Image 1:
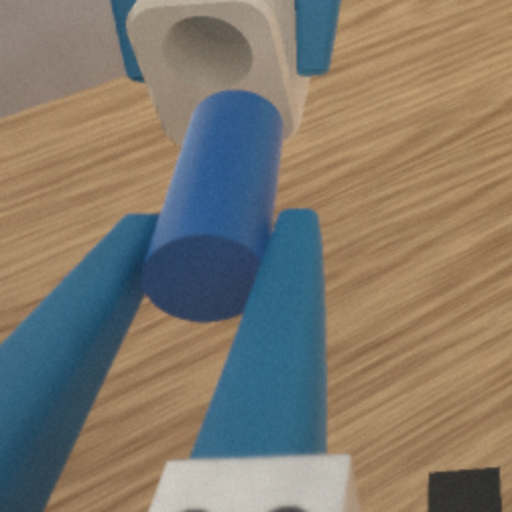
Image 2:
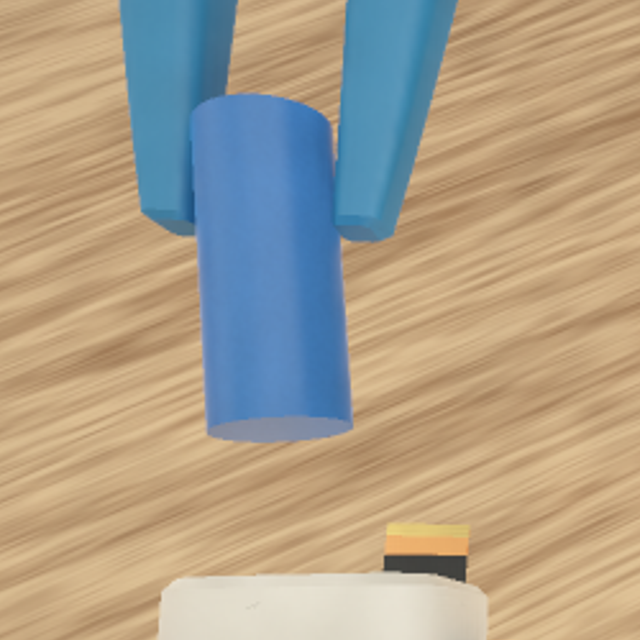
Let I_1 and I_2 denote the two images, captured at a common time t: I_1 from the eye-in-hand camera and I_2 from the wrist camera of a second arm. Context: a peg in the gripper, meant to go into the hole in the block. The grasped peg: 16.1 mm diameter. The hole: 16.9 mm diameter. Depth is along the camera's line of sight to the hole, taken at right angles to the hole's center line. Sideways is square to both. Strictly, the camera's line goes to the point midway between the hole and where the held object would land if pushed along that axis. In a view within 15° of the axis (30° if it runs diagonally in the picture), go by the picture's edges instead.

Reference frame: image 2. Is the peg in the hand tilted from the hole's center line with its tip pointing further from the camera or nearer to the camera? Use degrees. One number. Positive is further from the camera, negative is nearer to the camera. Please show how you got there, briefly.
Tip at (282, 430)
30 mm back along its center line: (267, 189)
If it were straight, that would be at (295, 195)
The difference has a component of 2.7 px nearer to the camera
At about 3.57 px/mm, that's 2.7 / 3.57 = 0.8 mm
Its tail end leans asin(0.8 / 30) = 2° that way, so its tip points further from the camera
=> 2
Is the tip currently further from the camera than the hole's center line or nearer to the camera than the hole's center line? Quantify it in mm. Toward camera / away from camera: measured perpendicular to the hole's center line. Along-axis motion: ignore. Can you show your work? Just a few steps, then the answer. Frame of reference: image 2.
Image 2: tip at (282, 430), hole at (327, 581)
Image 1: tip at (237, 128), hole at (208, 53)
Let g be the gap along the axis, d the offset away from image 2's camera, and s the offset to the right in image 2
s ≈ -5.6 mm
In image 2 it looks 17.8 mm out along the axis: 1.0 g - 0.06 d = 17.8
In image 1 it looks 9.7 mm across the axis (right is positive): 0.8 d - 0.6 s = 9.7
Solving: g = 18.3 mm, d = 7.9 mm
=> Further, 7.9 mm
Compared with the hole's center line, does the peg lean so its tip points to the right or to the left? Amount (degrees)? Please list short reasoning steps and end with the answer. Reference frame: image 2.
Tip at (282, 430)
30 mm back along its center line: (267, 189)
If it were straight, that would be at (295, 195)
The difference has a component of 28.1 px to the left
At about 8.88 px/mm, that's 28.1 / 8.88 = 3.2 mm
Its tail end leans asin(3.2 / 30) = 6° that way, so its tip points to the right
=> Right, 6°
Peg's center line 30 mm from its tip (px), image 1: (213, 240)
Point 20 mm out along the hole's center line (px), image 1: (181, 113)
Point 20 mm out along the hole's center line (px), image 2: (335, 403)
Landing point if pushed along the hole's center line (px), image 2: (273, 585)
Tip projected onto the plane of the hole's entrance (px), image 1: (255, 73)
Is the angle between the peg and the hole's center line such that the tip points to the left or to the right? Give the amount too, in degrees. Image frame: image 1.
Left, 3°
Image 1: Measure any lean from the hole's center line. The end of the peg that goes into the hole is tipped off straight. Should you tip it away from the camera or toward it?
toward
